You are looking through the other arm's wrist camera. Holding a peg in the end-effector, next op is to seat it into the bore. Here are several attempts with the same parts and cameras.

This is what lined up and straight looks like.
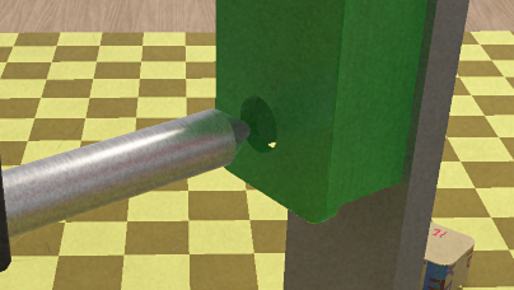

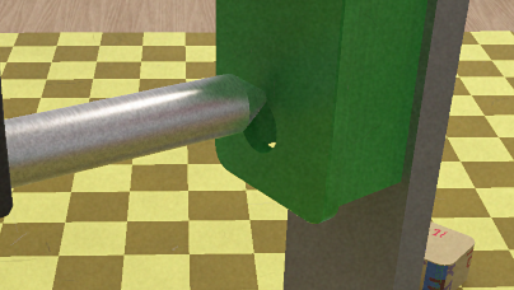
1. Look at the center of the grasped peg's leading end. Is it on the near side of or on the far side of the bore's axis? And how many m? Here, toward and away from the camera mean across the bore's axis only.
Near side, 0.0046 m
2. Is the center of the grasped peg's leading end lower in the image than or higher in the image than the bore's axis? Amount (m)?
Higher, 0.0053 m
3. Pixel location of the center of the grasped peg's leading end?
(262, 97)
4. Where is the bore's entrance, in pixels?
(258, 124)
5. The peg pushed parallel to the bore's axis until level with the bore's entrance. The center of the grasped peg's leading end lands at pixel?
(263, 96)

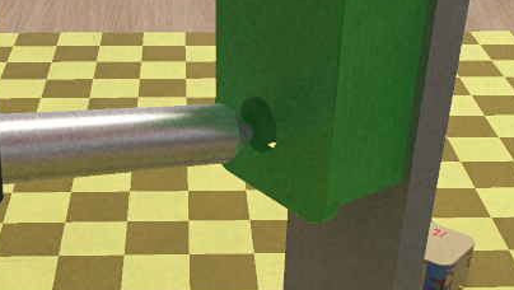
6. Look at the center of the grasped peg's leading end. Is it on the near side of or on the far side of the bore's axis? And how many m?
Near side, 0.0016 m
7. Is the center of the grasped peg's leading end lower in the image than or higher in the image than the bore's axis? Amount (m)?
Lower, 0.0008 m
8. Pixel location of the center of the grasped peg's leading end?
(248, 131)
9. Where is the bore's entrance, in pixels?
(258, 124)
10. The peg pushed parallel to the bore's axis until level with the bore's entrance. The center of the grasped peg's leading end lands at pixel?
(263, 127)
